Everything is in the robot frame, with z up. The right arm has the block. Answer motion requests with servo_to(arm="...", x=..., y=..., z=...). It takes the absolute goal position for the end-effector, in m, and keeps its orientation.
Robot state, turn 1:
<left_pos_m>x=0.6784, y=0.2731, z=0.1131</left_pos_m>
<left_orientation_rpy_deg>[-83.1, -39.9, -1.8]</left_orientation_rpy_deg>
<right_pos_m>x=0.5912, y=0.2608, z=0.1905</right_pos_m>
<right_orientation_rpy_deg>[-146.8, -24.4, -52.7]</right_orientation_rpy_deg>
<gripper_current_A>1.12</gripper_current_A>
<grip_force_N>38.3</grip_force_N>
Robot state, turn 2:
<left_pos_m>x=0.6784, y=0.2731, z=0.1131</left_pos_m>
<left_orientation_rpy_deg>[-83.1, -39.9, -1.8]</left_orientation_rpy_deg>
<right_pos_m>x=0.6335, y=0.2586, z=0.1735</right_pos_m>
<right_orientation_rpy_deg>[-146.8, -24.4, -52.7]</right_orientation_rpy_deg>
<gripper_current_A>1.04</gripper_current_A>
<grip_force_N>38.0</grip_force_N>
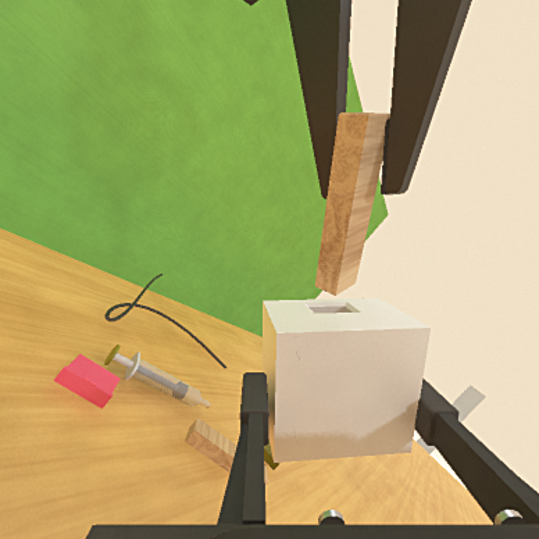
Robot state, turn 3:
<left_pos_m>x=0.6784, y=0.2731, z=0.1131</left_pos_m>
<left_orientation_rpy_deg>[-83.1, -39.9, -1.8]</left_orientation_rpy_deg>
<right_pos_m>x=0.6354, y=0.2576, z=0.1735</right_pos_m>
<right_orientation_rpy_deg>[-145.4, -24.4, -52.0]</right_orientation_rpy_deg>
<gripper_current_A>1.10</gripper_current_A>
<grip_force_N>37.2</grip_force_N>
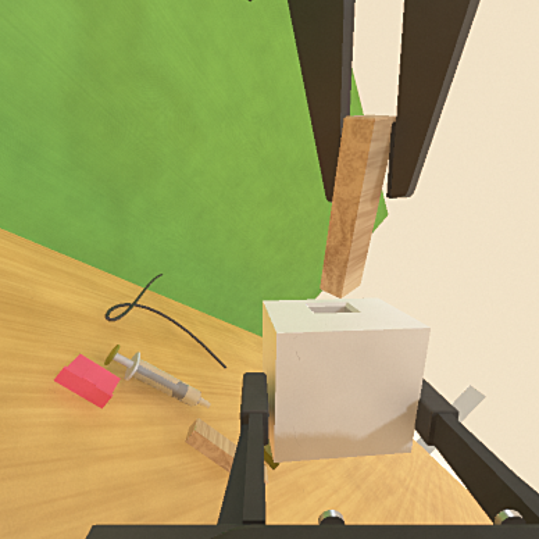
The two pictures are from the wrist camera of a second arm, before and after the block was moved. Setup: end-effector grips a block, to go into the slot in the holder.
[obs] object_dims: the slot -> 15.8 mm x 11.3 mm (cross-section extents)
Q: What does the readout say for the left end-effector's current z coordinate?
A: 0.1131 m

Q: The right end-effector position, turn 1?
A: x=0.5912, y=0.2608, z=0.1905

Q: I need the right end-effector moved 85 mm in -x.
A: servo_to(arm="right", x=0.5504, y=0.2576, z=0.1735)

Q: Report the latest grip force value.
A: 37.2 N
